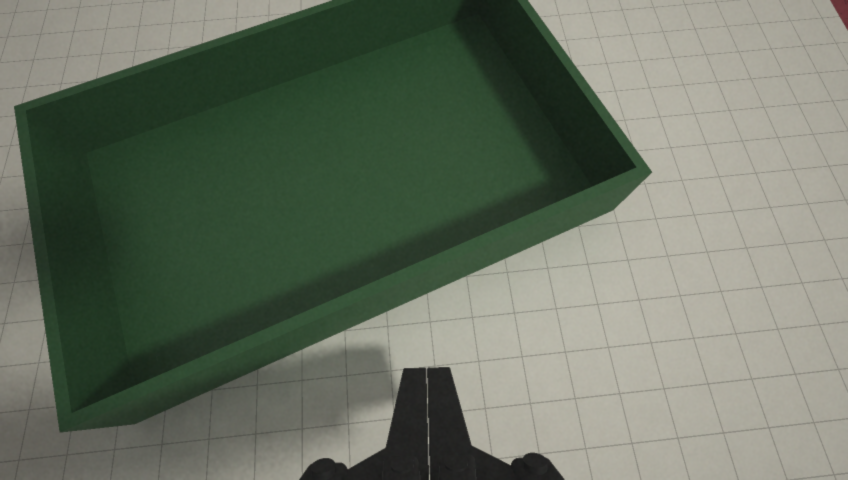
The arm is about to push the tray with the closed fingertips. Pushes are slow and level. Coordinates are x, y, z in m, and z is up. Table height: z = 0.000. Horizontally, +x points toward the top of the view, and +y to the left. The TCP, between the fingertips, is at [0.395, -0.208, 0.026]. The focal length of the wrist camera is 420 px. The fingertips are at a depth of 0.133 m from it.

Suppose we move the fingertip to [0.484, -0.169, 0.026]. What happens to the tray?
It slides along with almost no turn.

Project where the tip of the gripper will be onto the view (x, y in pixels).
[325, 150]

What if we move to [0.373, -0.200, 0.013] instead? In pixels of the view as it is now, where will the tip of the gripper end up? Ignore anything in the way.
[402, 466]

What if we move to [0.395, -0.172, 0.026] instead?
[314, 396]

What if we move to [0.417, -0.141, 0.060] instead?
[169, 306]
